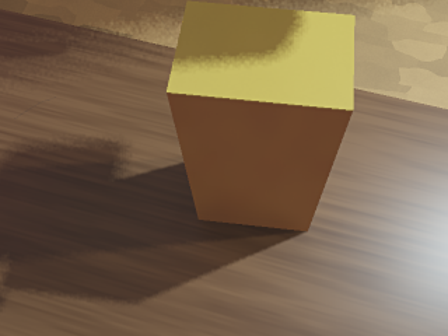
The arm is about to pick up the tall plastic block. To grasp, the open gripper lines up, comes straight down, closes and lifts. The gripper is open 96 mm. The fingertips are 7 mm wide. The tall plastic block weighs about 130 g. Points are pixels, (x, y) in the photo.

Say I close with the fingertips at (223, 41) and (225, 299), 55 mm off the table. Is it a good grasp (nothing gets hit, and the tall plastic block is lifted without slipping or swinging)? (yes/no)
yes
